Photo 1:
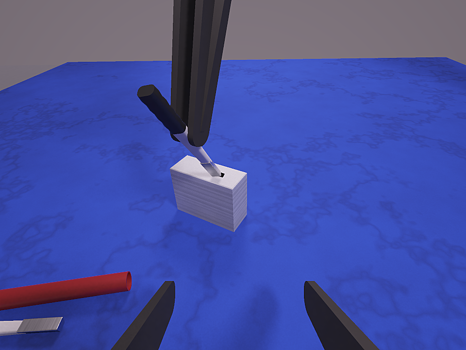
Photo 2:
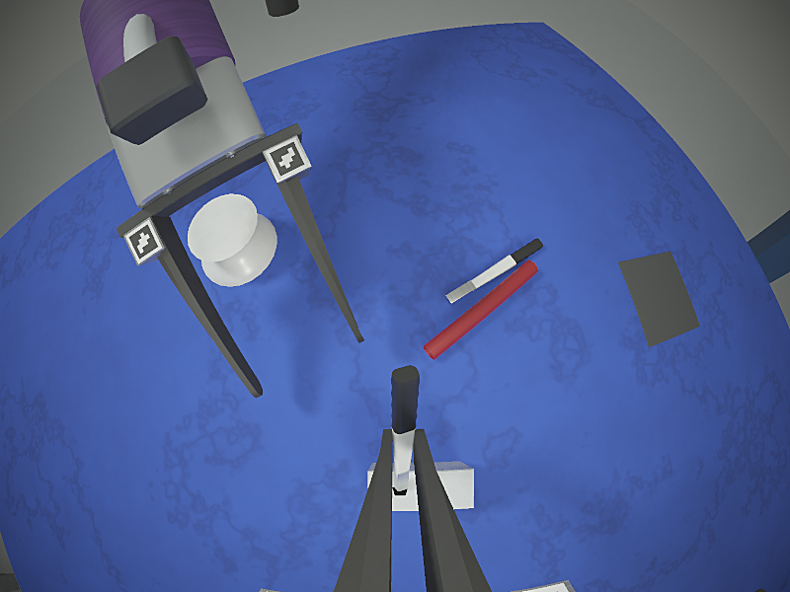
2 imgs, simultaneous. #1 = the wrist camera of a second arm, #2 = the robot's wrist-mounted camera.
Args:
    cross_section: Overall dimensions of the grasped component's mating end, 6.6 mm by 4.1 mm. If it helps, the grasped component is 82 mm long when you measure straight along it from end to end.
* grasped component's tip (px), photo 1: (216, 173)
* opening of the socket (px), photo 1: (219, 174)
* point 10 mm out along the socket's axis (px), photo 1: (218, 161)
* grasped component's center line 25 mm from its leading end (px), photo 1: (202, 156)
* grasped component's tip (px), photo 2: (401, 486)
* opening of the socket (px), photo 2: (400, 491)
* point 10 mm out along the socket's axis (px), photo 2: (400, 495)
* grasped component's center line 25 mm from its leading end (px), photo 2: (402, 463)
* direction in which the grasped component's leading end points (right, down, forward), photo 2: [0.00, 0.81, 0.59]
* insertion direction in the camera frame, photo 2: [0.00, 0.35, 0.94]
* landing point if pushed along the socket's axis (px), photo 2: (401, 486)
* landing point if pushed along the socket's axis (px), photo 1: (217, 176)
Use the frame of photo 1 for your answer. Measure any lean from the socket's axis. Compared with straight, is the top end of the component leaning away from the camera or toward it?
Toward
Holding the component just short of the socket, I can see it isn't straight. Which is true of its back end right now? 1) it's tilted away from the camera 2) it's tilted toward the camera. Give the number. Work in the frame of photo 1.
2
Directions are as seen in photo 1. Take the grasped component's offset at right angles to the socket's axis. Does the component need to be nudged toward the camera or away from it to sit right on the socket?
Away from it
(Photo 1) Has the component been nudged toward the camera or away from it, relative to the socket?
Toward it
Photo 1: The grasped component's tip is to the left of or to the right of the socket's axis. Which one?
left
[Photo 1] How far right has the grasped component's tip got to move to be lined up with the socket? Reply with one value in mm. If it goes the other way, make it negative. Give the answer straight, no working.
1.9
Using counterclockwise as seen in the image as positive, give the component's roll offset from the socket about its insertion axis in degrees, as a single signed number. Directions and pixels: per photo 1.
21
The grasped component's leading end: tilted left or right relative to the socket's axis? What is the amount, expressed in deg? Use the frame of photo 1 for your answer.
18 degrees right
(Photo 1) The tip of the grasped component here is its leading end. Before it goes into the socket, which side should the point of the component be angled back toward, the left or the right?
It should be angled back toward the left.
